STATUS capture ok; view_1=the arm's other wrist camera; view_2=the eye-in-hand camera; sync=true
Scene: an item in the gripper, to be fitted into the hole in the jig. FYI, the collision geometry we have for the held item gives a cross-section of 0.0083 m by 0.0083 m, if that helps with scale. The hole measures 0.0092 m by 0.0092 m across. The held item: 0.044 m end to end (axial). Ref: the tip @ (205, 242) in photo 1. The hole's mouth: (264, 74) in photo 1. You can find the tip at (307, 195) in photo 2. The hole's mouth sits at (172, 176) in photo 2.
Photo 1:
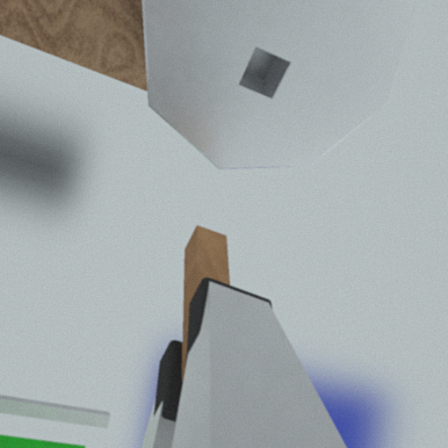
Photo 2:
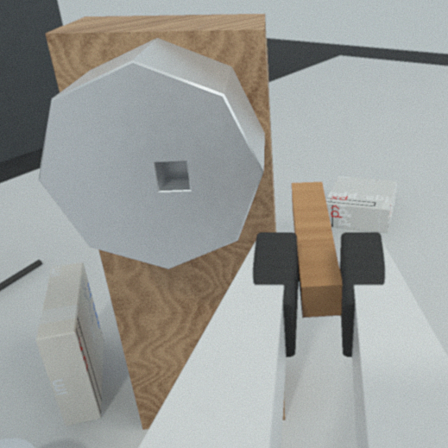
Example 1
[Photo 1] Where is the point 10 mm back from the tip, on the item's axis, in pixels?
(205, 266)

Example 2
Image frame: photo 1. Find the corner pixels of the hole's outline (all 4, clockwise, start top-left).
(256, 47), (290, 63), (272, 99), (238, 85)

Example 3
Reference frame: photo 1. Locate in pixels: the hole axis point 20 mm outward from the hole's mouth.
(280, 113)

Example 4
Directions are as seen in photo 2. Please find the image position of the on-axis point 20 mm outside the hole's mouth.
(160, 205)

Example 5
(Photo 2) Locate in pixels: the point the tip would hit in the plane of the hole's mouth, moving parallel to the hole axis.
(303, 172)

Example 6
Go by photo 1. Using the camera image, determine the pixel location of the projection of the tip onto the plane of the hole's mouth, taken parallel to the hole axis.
(199, 204)

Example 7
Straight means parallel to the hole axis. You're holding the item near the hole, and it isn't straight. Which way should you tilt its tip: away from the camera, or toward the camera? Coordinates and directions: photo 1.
toward

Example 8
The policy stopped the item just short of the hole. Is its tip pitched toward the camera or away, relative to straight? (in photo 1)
Its tip is pitched away from the camera.

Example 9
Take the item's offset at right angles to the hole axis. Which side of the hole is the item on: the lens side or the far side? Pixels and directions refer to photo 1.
the far side

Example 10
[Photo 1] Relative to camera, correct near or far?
Near

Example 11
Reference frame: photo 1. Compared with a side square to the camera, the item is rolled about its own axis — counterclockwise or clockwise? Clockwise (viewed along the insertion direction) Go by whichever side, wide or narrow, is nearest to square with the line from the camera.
Clockwise

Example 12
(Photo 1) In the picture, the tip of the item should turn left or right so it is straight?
left

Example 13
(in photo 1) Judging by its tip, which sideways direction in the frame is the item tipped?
Right

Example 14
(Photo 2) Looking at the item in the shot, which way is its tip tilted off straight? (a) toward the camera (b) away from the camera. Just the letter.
a

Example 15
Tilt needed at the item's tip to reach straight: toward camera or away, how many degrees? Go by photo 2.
Away, 5°
